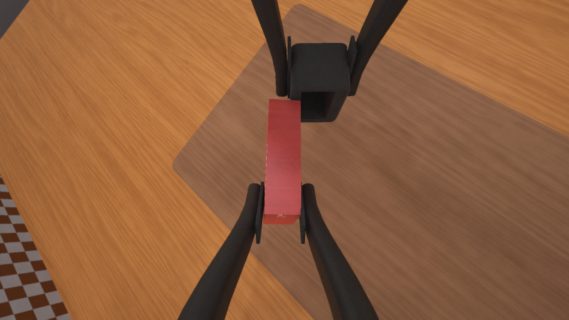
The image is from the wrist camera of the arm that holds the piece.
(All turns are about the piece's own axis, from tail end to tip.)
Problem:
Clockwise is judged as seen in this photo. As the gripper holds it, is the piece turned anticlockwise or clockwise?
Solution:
Clockwise
